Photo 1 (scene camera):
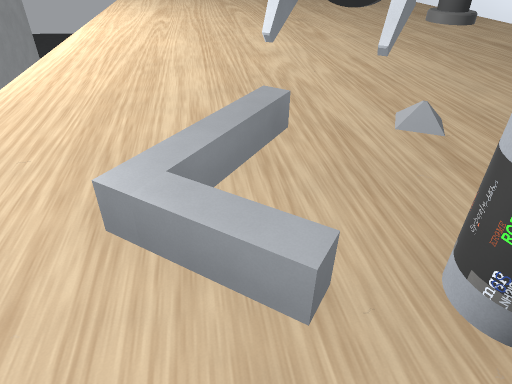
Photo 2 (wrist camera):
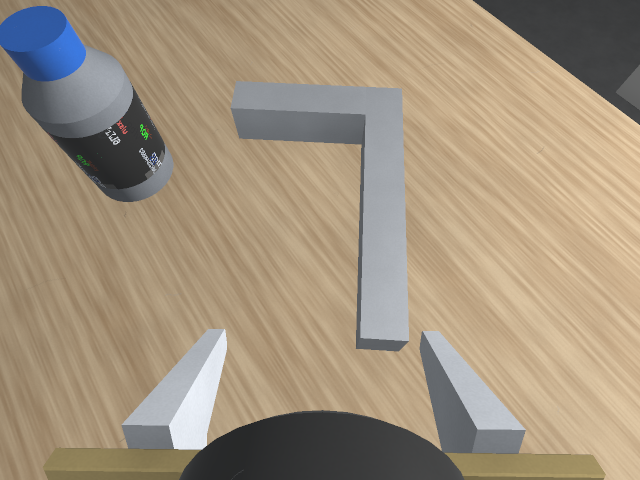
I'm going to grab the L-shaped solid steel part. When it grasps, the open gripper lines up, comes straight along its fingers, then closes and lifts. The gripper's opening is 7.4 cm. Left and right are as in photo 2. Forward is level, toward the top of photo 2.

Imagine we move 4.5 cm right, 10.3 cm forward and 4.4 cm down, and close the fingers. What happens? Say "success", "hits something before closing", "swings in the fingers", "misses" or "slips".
success

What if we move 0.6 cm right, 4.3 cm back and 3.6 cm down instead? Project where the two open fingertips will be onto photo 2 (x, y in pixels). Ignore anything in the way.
[248, 459] and [426, 461]

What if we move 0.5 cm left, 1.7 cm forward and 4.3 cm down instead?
[238, 320] and [387, 321]

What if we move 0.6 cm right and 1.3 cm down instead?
[246, 343] and [427, 345]
